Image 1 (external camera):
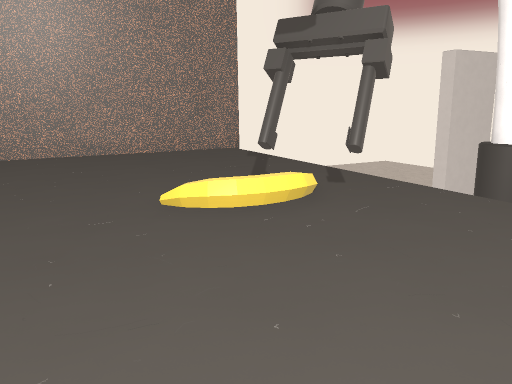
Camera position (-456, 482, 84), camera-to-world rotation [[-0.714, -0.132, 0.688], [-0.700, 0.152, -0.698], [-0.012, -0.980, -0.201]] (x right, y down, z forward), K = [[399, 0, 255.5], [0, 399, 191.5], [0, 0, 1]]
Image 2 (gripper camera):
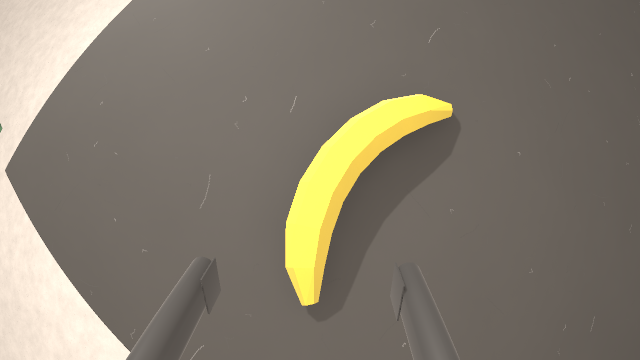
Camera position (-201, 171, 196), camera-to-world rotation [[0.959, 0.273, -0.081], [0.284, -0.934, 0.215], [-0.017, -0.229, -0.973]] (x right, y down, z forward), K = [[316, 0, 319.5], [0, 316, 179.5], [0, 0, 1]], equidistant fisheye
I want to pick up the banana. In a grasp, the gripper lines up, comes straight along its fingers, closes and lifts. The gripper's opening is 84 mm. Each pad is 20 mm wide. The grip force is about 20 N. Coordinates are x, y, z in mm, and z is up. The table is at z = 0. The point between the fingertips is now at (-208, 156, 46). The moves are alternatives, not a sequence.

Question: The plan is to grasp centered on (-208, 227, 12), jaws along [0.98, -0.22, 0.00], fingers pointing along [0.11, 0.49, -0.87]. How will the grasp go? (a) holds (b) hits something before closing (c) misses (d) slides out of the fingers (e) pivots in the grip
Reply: a

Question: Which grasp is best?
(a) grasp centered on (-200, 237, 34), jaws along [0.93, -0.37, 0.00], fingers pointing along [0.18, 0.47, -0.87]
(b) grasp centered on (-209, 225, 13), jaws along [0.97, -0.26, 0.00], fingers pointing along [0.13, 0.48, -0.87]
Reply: (b)

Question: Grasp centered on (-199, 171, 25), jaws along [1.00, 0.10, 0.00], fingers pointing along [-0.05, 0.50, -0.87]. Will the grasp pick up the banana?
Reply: No.

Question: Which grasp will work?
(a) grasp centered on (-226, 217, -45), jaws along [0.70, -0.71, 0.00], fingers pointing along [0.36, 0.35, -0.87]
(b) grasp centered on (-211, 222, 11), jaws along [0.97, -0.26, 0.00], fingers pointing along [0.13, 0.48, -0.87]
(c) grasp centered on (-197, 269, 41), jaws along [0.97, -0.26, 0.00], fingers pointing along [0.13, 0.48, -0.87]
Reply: (b)

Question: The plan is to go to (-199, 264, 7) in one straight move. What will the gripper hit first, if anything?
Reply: The banana

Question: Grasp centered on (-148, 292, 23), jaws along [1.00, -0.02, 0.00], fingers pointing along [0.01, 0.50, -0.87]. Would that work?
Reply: No.

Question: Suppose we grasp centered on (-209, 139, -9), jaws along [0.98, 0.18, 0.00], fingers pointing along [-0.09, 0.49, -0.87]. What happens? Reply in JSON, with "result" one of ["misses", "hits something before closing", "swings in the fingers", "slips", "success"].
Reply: {"result": "hits something before closing"}

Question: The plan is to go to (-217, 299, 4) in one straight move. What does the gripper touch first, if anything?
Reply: The banana

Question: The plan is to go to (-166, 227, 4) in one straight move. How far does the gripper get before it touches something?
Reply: About 51 mm
